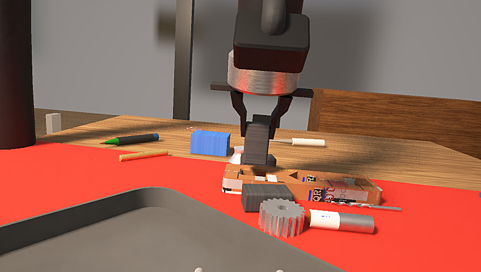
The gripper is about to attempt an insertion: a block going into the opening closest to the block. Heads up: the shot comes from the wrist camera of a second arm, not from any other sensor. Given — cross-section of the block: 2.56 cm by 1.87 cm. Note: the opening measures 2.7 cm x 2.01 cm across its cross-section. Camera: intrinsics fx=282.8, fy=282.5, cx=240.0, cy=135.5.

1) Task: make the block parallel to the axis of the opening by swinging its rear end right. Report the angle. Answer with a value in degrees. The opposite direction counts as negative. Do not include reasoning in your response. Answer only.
0
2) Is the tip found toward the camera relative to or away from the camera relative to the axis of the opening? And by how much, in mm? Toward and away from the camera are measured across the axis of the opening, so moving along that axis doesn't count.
Hard to tell from this view: somewhere between 5.0 mm toward and 9.0 mm away. I'd look again from closer, or from another side.
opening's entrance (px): [253, 172]
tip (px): [254, 161]
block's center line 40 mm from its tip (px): [258, 125]
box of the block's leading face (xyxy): [243, 158, 266, 165]
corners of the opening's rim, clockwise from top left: [241, 168], [265, 170], [266, 176], [240, 174]
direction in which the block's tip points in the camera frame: [-0.08, 0.98, 0.21]
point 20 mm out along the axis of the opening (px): [255, 154]
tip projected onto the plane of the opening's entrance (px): [253, 172]
